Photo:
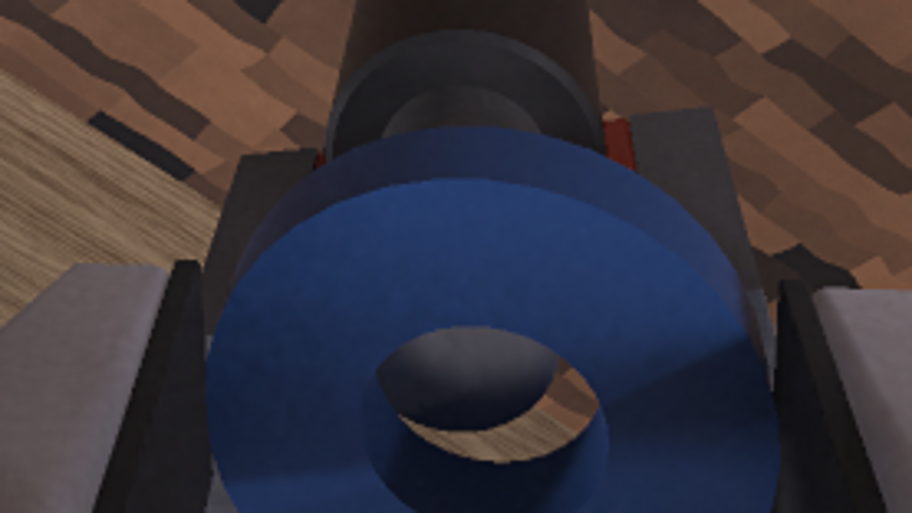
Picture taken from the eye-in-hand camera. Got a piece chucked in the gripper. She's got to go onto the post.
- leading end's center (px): (488,363)
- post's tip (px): (454,344)
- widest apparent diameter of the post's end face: 210 px
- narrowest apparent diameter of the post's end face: 176 px
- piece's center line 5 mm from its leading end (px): (483,430)

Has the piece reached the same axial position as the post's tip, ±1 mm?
yes
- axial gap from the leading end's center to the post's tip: 1 mm
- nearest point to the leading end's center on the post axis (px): (453,354)

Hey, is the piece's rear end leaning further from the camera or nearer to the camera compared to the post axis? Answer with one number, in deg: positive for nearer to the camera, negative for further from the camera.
0

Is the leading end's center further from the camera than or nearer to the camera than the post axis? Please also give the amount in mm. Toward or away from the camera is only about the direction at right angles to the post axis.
0 mm

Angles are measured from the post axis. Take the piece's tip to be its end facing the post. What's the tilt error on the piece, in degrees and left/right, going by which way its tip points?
2° right
